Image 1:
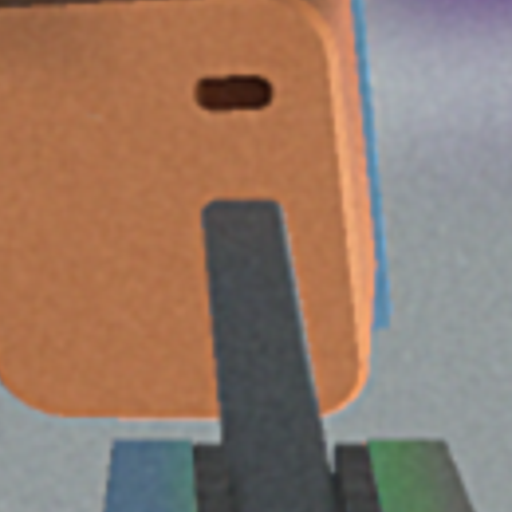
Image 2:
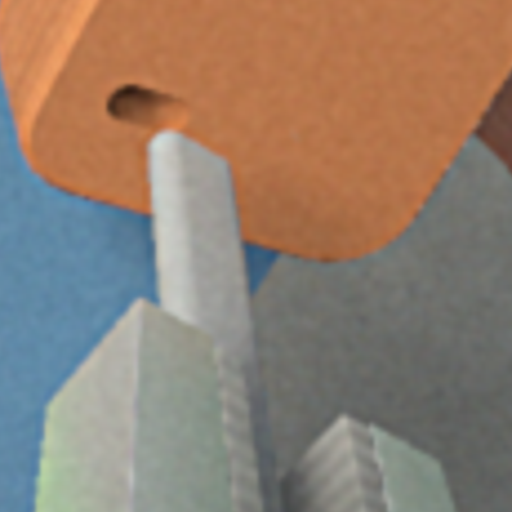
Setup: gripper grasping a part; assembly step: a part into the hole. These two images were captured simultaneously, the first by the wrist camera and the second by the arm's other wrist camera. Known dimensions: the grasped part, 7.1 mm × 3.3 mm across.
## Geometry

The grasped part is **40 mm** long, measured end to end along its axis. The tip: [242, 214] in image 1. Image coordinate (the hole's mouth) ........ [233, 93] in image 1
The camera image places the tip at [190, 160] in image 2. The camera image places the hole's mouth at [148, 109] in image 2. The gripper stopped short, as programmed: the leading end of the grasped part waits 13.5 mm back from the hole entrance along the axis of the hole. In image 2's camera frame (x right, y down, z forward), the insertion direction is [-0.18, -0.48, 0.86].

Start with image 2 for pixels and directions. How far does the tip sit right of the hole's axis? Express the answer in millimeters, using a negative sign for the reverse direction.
1.6
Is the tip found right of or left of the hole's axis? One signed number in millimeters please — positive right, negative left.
1.6
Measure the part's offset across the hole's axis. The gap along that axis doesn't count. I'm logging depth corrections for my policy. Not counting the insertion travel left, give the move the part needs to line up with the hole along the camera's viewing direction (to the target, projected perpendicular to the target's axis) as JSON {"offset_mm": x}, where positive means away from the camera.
{"offset_mm": 4.4}
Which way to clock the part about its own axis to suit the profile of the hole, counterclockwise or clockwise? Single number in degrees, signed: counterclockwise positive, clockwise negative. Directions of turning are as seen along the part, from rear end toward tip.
9
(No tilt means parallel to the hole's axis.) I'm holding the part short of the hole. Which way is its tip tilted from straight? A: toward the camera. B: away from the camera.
B
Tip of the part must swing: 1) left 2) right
1
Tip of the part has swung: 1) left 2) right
2
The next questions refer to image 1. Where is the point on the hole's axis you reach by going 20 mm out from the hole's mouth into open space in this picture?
[203, 214]
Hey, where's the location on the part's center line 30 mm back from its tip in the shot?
[274, 448]
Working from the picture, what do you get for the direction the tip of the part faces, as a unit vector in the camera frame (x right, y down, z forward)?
[0.00, -0.43, 0.90]
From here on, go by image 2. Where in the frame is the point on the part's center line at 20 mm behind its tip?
[209, 328]
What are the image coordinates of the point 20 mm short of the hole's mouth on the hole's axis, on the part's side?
[206, 264]
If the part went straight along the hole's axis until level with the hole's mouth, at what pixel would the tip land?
[151, 62]
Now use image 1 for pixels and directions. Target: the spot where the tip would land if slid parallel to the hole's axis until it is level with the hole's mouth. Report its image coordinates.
[259, 133]
